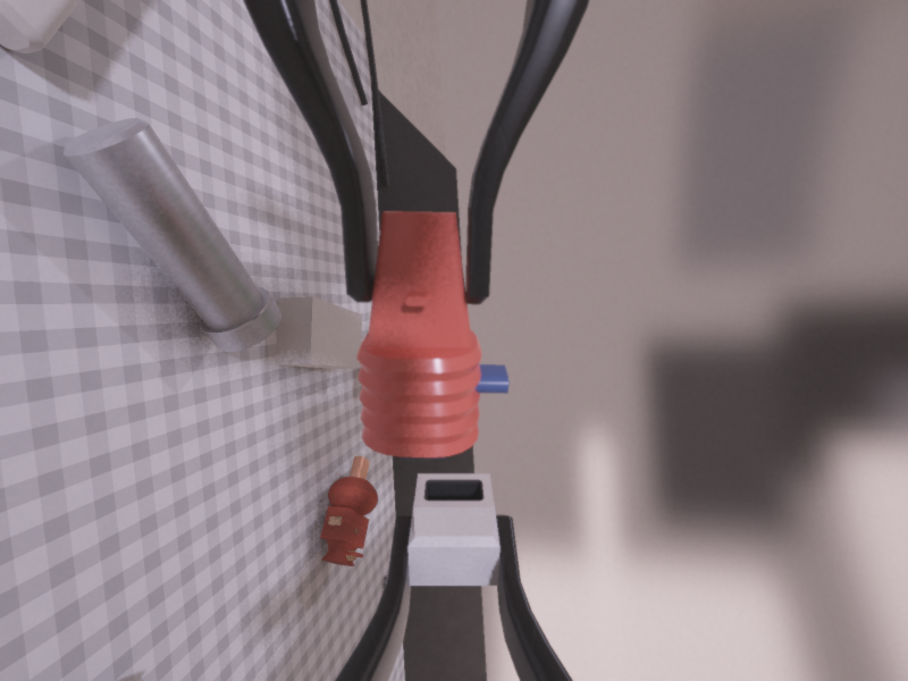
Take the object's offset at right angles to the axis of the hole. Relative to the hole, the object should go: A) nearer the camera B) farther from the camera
A

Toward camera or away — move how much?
1.5 mm toward the camera.

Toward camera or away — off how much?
1.5 mm away from the camera.

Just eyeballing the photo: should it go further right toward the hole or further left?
It should go further right.
